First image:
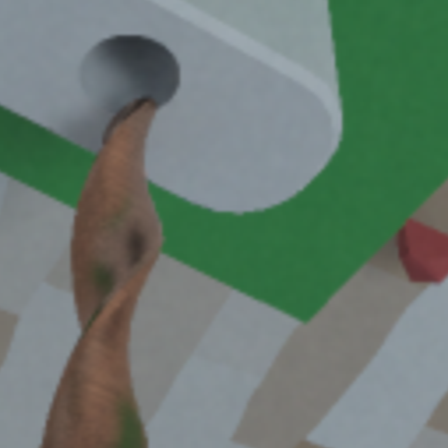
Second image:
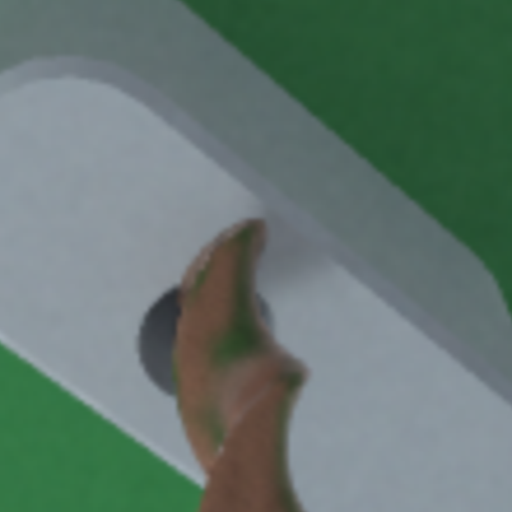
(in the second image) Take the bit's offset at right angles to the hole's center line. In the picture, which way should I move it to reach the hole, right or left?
left
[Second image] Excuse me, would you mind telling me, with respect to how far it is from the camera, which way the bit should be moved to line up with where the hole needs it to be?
Farther from the camera
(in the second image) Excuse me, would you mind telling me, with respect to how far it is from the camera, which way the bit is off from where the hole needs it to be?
Too near the camera
